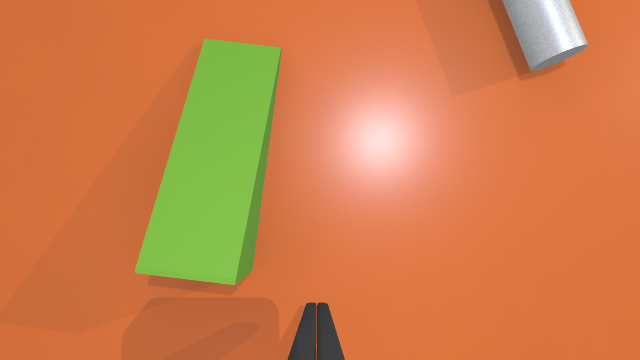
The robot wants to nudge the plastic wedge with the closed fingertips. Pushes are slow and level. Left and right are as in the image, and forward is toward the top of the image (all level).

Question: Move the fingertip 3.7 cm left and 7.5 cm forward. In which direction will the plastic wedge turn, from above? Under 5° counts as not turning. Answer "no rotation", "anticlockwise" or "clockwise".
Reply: anticlockwise

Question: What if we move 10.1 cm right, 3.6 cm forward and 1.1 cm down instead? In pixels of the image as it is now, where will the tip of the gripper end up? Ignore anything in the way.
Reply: (554, 213)
